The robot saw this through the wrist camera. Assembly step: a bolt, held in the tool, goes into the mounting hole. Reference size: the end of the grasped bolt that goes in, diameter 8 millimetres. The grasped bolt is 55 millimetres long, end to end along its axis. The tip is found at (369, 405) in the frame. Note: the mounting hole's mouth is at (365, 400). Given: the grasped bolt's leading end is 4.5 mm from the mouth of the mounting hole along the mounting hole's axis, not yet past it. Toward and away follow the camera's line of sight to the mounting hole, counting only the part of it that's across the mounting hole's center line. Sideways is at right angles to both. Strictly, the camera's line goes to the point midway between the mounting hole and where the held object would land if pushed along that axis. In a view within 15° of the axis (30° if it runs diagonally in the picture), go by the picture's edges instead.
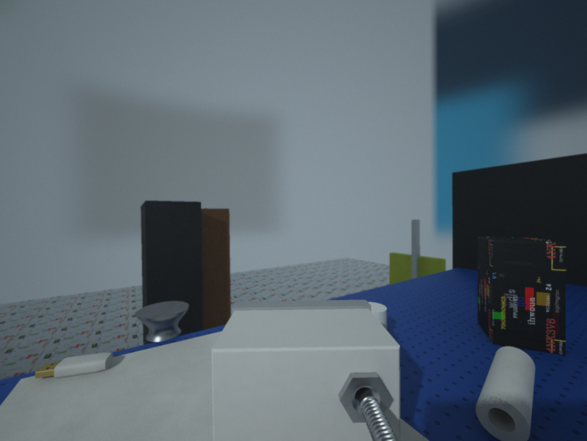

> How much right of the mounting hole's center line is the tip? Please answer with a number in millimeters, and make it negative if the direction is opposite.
0.5
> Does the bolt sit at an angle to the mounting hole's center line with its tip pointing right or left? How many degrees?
1 degree left
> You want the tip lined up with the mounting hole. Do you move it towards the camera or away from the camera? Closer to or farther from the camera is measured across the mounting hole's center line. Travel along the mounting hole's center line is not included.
Away
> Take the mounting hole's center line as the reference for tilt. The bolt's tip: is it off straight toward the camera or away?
Toward, by 3°.
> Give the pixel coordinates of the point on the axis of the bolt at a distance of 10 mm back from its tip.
(378, 426)
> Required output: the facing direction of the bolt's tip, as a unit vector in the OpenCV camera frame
[-0.04, -0.05, 1.00]
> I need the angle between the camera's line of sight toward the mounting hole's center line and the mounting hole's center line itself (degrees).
38
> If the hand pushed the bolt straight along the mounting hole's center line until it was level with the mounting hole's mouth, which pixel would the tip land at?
(365, 397)
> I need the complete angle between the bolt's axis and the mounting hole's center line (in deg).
3
